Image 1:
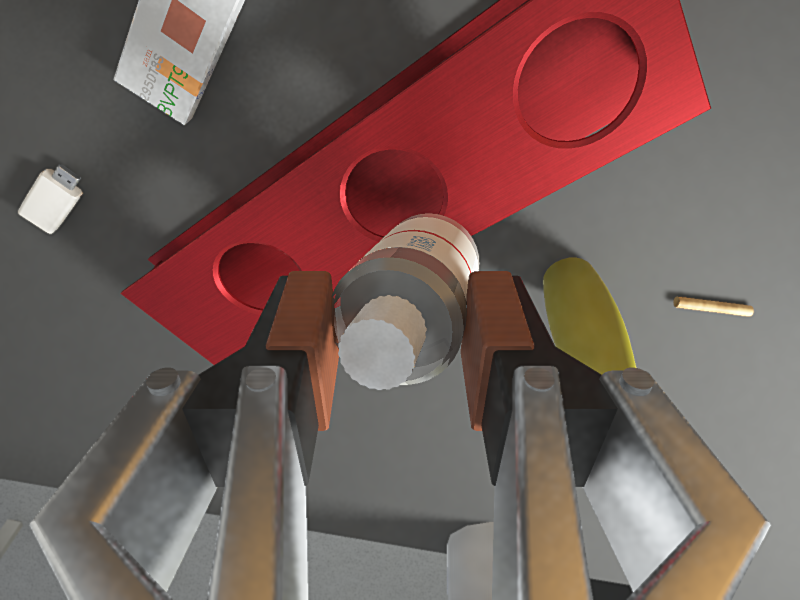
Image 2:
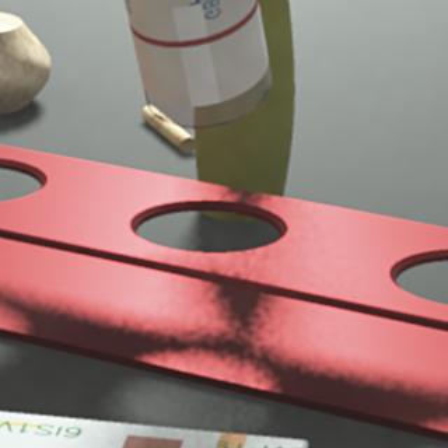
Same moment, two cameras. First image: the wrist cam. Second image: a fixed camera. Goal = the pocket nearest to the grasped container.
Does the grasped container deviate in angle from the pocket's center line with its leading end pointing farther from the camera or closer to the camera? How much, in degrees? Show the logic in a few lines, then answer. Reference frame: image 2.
If it were straight, the grasped container would be seen about 74° from end-on
It's seen about 57° from end-on
Its rear end leans 74 - 57 = 17° closer to the camera, so its leading end points farther from the camera
=> farther, 17 degrees
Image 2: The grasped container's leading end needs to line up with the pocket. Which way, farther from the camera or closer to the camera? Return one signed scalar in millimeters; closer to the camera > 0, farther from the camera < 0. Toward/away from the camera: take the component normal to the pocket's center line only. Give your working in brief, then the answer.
Image 2: leading end at (210, 96), pocket at (208, 225)
Image 1: leading end at (430, 260), pocket at (393, 198)
Let g be the gap along the axis, d the offset away from image 2's camera, and s the offset to the right in image 2
s ≈ -0.6 mm
In image 2 it looks 29.2 mm out along the axis: 0.94 g + 0.34 d = 29.2
In image 1 it looks 13.3 mm across the axis (right is positive): 0.93 d - 0.36 s = 13.3
Solving: g = 26.0 mm, d = 14.1 mm
=> +14.1
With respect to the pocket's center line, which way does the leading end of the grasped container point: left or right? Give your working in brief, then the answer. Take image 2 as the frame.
Leading end at (210, 96)
20 mm back along its center line: (195, 22)
If it were straight, that would be at (212, 10)
The difference has a component of 16.8 px left
At about 4.5 px/mm, that's 16.8 / 4.5 = 3.7 mm
Its rear end leans asin(3.7 / 20) = 11° that way, so its leading end points right
=> right
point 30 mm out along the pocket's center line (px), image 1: (386, 249)
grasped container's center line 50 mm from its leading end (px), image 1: (390, 330)
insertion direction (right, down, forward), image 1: [0.05, -0.64, 0.77]
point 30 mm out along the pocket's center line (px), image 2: (212, 97)
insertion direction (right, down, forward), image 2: [0.00, 0.92, 0.39]
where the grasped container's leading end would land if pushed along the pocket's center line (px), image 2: (206, 205)
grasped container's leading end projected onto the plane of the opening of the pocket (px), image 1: (431, 216)
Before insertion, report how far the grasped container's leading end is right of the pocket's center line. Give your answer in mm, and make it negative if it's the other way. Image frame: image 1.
+12.9
